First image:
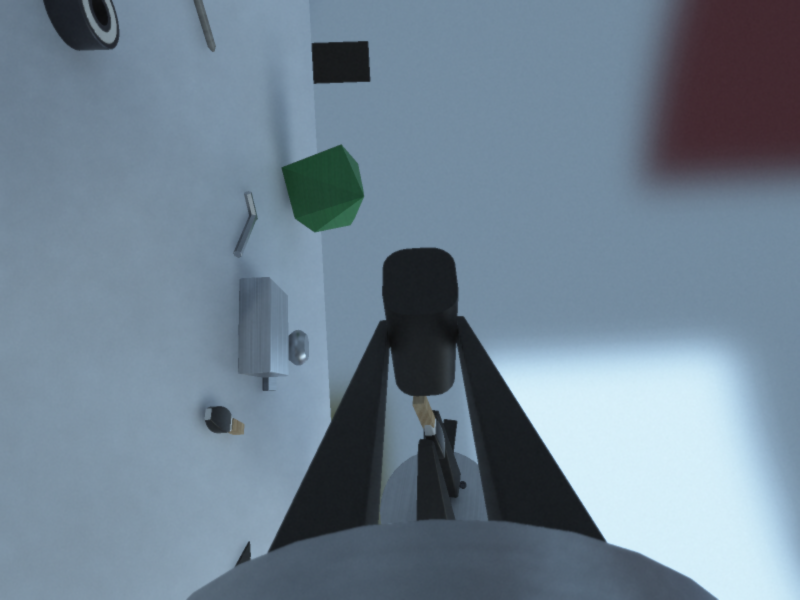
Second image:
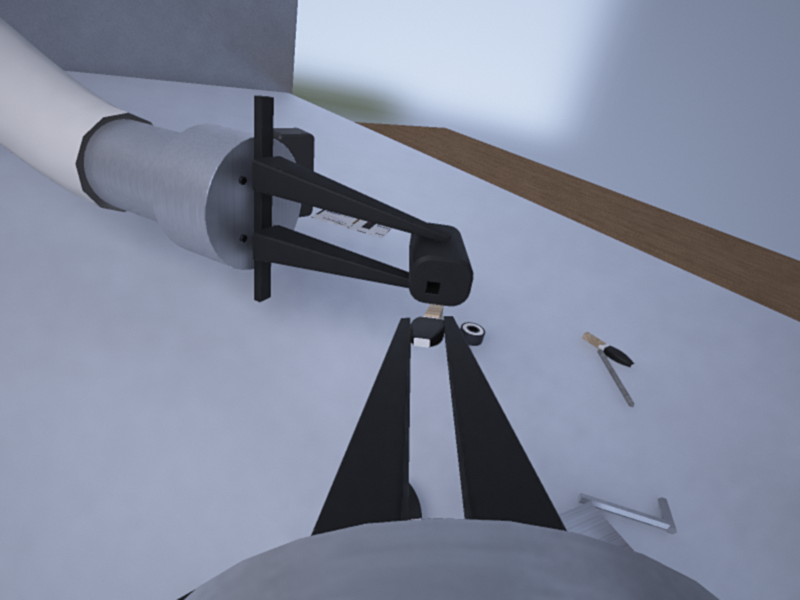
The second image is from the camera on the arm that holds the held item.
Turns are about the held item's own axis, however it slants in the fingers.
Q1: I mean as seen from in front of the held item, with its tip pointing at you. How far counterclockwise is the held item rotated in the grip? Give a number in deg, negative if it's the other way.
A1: 7.8

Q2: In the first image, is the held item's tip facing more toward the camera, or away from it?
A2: toward
